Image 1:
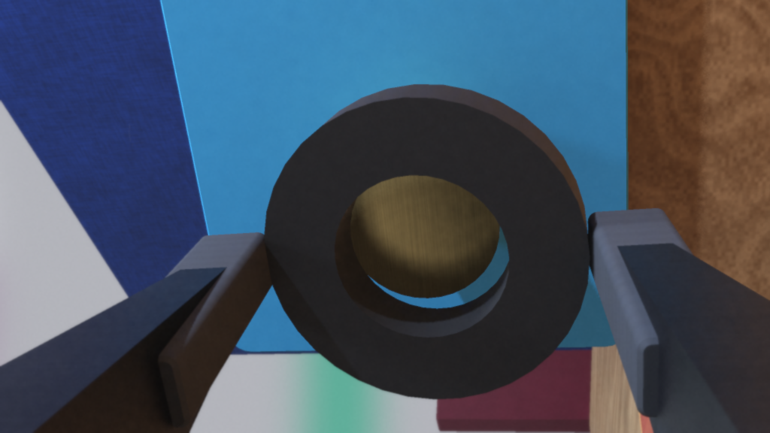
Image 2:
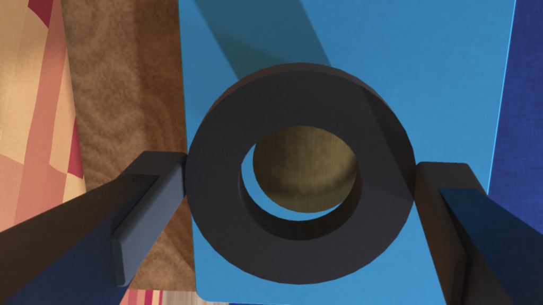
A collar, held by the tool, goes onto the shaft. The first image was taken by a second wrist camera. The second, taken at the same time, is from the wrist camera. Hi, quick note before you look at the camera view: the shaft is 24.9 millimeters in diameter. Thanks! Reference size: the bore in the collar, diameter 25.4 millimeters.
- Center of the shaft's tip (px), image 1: (420,228)
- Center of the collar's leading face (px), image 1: (429,235)
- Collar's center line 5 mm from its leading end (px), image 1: (424,247)
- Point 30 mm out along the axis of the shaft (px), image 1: (391,317)
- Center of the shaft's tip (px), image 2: (307,163)
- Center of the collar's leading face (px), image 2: (298,168)
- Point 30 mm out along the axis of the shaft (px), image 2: (305,225)
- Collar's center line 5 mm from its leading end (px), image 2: (299,177)
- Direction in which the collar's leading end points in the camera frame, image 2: [0.02, -0.33, 0.94]
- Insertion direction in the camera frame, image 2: [0.07, -0.34, 0.94]
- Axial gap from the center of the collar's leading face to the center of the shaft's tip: 3 mm
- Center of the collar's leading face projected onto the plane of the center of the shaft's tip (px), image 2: (299,163)
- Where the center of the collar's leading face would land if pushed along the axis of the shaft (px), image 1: (432,227)
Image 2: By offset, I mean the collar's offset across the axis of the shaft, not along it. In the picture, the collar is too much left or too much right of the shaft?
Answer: Too much left
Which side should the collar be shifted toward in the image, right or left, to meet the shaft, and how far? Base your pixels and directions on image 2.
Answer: Right, 2 mm
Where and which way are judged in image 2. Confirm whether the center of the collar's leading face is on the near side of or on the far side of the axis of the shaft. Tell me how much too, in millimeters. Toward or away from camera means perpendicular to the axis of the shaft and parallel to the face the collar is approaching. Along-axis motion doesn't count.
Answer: 0 mm
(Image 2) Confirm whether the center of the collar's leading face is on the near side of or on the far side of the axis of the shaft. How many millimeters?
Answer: 0 mm
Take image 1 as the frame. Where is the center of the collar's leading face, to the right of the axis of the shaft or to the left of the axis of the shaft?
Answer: Right
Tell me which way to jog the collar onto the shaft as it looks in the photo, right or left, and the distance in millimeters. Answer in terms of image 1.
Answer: Left, 2 millimeters
